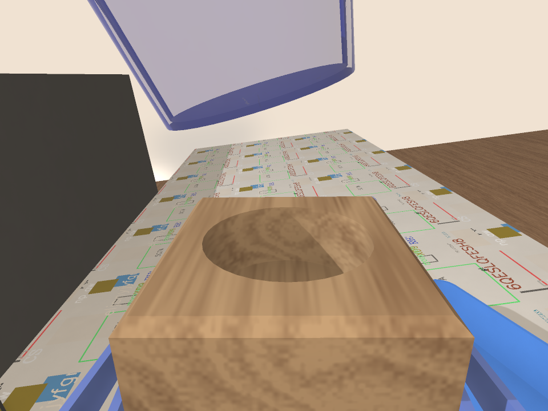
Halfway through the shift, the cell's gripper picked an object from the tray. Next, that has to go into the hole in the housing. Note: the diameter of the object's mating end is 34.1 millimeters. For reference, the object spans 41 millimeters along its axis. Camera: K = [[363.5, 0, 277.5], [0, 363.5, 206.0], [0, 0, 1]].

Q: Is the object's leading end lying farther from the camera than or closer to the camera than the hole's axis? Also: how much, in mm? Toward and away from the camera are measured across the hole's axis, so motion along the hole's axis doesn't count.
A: 5.9 mm closer
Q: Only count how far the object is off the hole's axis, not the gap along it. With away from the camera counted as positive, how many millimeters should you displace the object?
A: 5.9 mm
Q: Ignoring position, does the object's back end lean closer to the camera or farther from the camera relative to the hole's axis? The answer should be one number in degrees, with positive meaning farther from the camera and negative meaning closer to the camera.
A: -4
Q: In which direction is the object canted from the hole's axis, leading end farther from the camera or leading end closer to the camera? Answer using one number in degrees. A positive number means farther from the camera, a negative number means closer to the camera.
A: +4
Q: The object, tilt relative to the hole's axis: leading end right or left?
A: right
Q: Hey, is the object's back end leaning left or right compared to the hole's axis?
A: left
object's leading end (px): [259, 96]
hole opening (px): [287, 236]
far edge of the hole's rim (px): [285, 207]
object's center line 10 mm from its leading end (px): [241, 37]
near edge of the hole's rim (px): [291, 282]
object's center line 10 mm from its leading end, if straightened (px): [257, 34]
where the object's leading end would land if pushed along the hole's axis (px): [263, 249]
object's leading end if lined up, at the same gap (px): [287, 94]
